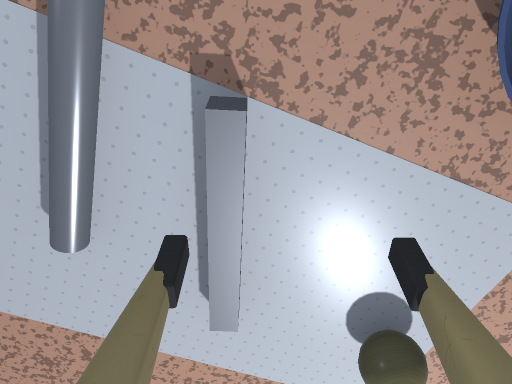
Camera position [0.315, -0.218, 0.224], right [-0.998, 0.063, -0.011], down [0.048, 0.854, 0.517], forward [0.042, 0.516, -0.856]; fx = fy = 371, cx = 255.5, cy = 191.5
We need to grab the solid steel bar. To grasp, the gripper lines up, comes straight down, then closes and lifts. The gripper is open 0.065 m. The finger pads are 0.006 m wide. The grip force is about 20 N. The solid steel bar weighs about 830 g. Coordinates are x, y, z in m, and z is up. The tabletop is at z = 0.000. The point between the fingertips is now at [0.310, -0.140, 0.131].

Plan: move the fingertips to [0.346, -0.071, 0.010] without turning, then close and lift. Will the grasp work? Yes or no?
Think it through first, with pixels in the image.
Open fingertips: [182, 214] and [275, 215]
Their height above the table: 0.010 m
Way in: clear.
The fingers overlap it by 0.015 m from their tips.
Width at the pads: 0.023 m
Once gripped, the pads press on it head-on.
Weight: about 830 g
Center of mass: [226, 230], 0.011 m horizontally from the middle of where it's gripped
The pads can hold that.
Answer: Yes

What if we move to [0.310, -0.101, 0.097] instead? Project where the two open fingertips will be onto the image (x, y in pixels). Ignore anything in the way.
[214, 265] and [357, 267]

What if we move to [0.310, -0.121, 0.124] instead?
[199, 274] and [377, 276]
